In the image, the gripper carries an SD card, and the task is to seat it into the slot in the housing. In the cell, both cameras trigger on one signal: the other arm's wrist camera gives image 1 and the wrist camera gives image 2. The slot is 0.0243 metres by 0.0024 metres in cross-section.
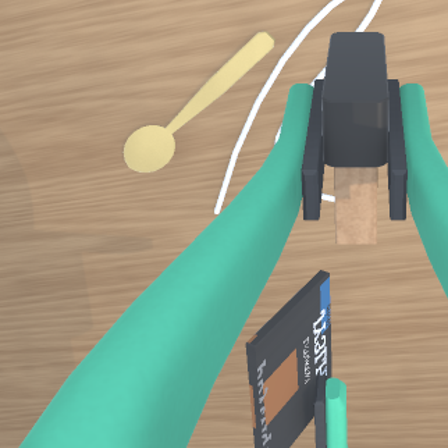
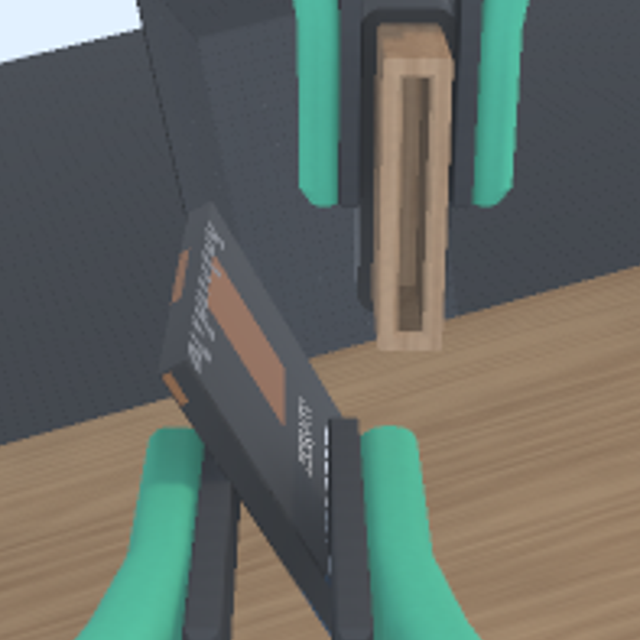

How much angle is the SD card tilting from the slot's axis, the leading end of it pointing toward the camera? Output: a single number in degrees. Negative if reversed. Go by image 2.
0.0

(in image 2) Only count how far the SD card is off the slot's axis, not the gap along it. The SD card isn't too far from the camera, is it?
Yes, it is.

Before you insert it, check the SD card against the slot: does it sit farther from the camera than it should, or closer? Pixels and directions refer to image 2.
Farther

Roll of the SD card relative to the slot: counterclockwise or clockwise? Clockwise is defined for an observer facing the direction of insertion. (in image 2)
Counterclockwise

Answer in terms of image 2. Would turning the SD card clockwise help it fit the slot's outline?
Yes.

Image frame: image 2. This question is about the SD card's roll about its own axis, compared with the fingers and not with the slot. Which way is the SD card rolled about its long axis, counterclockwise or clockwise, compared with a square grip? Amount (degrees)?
Counterclockwise, 29.3 degrees

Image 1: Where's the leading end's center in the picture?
[290, 304]

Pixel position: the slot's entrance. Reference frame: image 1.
[357, 196]

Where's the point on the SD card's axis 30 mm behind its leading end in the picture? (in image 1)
[296, 424]

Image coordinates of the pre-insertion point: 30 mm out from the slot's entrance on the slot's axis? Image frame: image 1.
[357, 336]

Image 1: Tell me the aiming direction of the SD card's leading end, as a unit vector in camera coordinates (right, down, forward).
[0.00, -0.91, -0.41]

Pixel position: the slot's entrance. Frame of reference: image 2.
[413, 210]

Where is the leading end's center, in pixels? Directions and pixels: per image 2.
[276, 331]

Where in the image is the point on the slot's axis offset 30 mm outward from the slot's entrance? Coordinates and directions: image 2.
[436, 331]

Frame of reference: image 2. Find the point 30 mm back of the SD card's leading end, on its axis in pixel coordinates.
[270, 503]

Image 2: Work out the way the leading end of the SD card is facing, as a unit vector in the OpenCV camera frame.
[-0.02, -0.47, 0.88]

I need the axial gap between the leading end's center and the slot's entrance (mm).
24.4 mm

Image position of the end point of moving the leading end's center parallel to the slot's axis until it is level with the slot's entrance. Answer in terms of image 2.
[279, 233]

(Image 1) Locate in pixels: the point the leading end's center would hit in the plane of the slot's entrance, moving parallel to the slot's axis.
[284, 189]
